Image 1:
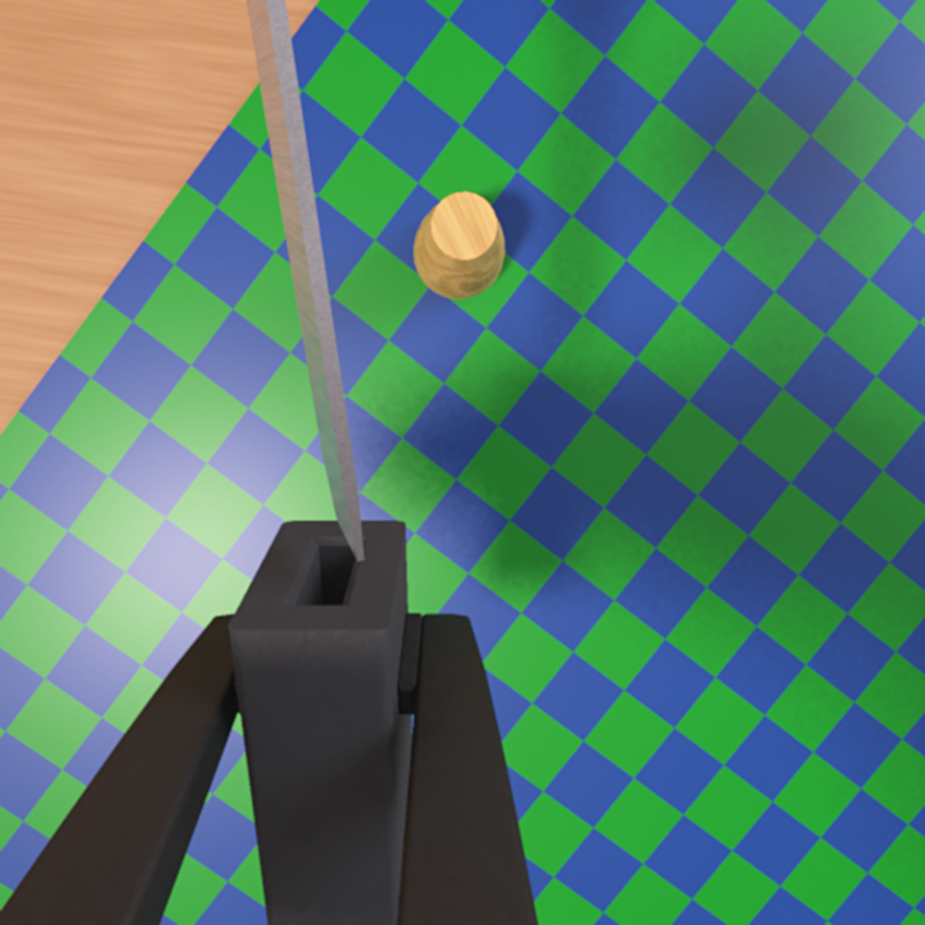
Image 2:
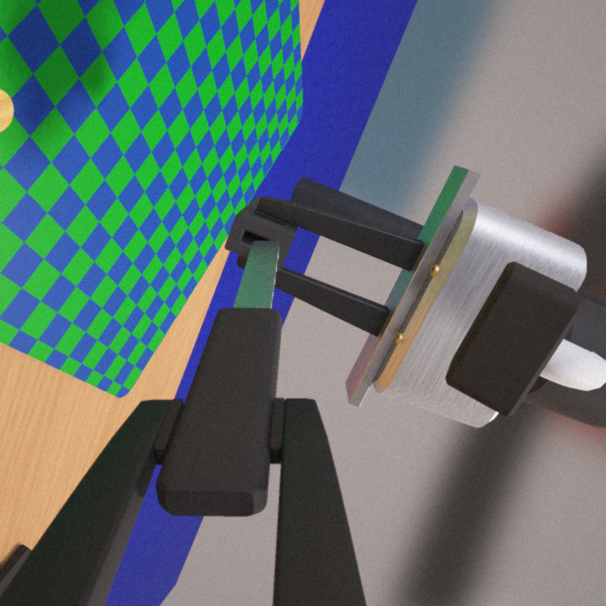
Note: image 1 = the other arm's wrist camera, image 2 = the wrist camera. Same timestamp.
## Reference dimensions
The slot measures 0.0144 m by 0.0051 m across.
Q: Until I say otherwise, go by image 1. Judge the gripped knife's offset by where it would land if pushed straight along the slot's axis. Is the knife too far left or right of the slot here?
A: right
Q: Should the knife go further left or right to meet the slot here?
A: left
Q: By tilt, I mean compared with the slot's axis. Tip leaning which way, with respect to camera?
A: Away from the camera.
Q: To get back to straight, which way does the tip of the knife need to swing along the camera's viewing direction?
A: Toward the camera
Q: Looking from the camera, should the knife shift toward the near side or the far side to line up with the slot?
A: Far side
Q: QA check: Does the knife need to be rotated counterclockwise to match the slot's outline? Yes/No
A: No
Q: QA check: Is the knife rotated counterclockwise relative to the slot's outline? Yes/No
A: Yes
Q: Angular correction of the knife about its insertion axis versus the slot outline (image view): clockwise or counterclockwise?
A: clockwise
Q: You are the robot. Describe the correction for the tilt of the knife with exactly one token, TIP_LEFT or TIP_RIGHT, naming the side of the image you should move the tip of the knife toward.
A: TIP_LEFT
